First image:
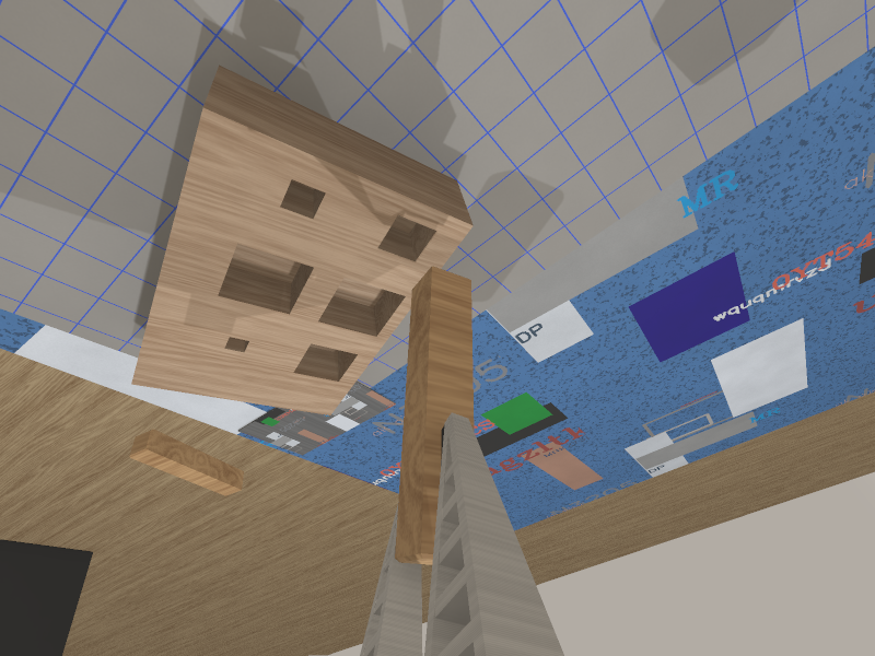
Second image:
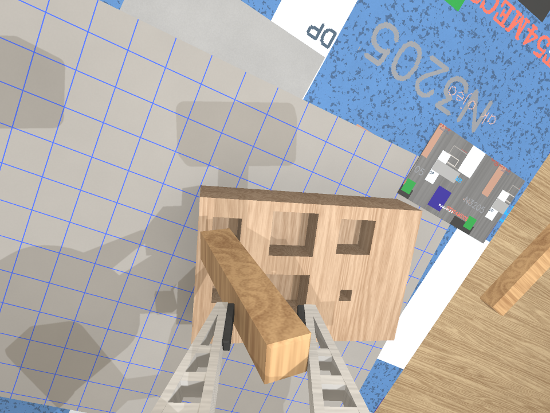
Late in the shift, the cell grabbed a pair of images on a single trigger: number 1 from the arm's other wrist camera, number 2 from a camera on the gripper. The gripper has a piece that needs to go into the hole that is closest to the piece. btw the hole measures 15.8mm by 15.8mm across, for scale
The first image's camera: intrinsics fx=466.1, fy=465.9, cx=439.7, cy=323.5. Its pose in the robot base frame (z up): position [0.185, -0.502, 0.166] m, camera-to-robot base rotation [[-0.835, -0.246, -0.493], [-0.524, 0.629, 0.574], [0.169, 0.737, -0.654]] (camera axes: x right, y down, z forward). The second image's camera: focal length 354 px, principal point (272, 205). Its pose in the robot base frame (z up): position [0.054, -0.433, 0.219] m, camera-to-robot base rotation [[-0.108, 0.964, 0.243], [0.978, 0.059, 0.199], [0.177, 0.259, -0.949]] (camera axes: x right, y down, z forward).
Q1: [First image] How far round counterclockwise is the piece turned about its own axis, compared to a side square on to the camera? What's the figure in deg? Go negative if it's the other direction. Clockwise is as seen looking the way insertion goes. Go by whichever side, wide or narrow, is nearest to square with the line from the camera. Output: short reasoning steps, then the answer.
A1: Across its tip, its midline runs from (424, 276) to (457, 288)
Square to the camera, that would run from (422, 282) to (460, 282)
So it's rolled about 28° clockwise
=> -28
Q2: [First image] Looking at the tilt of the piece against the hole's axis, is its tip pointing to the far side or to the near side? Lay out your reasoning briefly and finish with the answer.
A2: If it were straight, the piece would be seen about 44° from end-on
It's seen about 53° from end-on
Its rear end leans 53 - 44 = 9° to the far side, so its tip points to the near side
=> near side
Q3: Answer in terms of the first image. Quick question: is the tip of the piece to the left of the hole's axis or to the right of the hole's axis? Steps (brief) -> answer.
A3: Tip at (441, 282), hole at (407, 240)
Gap along the axis ≈ 28.5 mm
Pushed straight in, it lands at (427, 228)
Its miss has a component of 22.5 px right
Scale that way ≈ 2.77 px/mm
Offset = 22.5 / 2.77 = 8.1 mm
=> right
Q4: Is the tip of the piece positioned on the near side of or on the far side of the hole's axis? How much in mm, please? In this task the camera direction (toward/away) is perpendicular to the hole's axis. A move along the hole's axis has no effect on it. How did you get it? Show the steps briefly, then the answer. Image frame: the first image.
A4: The first image: tip at (441, 282), hole at (407, 240)
The second image: tip at (214, 242), hole at (226, 231)
Let g be the gap along the axis, d the offset away from the first image's camera, and s the offset to the right in the first image
s ≈ 8.1 mm
In the first image it looks 15.0 mm out along the axis: 0.62 g + 0.78 d - 0.03 s = 15.0
In the second image it looks -6.5 mm across the axis (right is positive): 0.89 d - 0.45 s = -6.5
Solving: g = 28.6 mm, d = -3.2 mm
=> near side, 3.2 mm
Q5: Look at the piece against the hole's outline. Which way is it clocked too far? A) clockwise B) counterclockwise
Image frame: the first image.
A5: B
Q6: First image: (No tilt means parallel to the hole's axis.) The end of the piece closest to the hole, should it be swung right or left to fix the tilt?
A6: It should be swung left.
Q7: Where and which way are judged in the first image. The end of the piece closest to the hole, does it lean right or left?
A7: It leans right.
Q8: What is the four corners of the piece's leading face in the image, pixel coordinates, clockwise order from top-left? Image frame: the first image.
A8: (433, 266), (467, 278), (448, 297), (416, 286)
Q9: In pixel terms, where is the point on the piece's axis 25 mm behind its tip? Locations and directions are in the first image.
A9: (439, 351)
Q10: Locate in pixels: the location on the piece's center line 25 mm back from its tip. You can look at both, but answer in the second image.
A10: (230, 267)
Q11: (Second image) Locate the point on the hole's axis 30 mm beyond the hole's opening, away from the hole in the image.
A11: (230, 252)
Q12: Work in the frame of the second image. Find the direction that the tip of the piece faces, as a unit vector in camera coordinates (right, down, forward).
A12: [-0.40, -0.33, 0.85]
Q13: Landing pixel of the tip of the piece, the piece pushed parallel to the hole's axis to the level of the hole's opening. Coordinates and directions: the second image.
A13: (213, 223)
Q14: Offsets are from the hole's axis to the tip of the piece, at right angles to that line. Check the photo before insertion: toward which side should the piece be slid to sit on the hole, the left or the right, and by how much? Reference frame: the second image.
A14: The right, 6.7 mm
